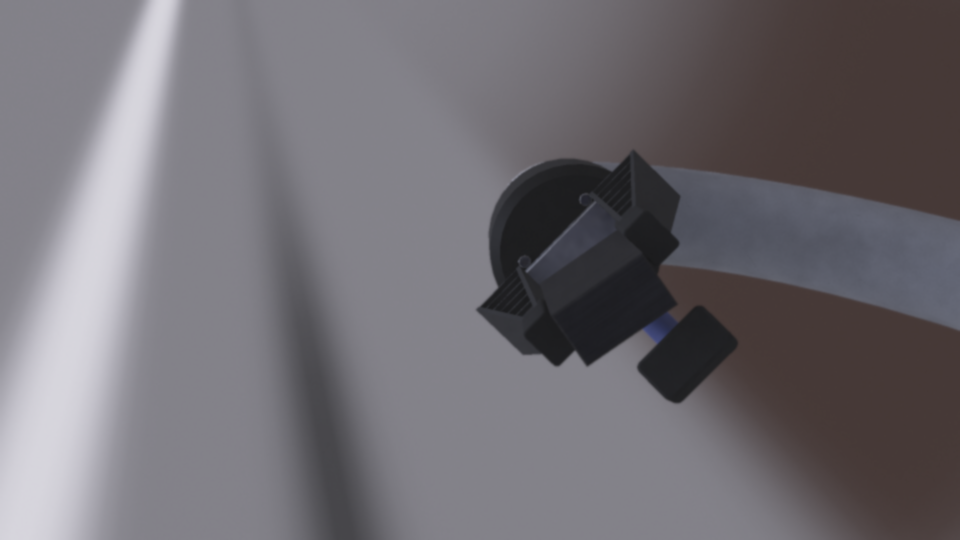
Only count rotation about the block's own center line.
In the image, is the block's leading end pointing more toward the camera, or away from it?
toward

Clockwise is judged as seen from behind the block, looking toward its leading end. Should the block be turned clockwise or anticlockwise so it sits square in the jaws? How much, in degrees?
clockwise, 11°

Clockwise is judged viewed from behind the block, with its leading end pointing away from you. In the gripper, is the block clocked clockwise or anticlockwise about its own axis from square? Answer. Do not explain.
anticlockwise

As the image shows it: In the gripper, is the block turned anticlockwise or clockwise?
clockwise
